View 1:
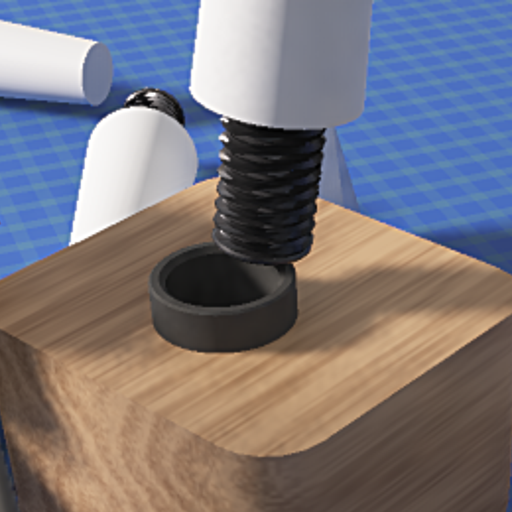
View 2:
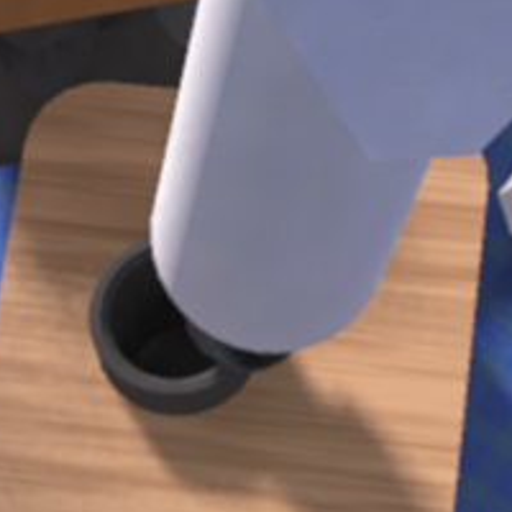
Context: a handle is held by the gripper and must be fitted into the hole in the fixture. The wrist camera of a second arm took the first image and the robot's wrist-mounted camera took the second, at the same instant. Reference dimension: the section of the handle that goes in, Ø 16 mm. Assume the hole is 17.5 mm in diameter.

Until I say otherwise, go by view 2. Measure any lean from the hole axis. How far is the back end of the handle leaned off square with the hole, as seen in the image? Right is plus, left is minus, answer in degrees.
7°
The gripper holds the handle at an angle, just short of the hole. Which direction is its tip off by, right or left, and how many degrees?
Left, 7 degrees
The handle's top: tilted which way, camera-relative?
Toward the camera.
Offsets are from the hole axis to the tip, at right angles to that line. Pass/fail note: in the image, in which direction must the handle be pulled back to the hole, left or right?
Left
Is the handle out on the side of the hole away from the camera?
No
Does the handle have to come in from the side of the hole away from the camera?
No
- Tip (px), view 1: (262, 244)
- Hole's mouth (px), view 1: (222, 274)
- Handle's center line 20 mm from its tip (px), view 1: (275, 119)
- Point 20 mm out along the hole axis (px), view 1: (212, 151)
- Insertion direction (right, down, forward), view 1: [0.02, 0.77, 0.64]
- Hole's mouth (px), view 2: (175, 312)
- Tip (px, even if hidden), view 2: (246, 314)
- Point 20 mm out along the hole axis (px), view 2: (161, 233)
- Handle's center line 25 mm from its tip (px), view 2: (272, 230)
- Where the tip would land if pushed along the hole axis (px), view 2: (246, 318)
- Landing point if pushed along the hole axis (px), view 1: (262, 251)
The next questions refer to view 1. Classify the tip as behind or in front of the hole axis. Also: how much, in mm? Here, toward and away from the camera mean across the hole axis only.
6.5 mm behind
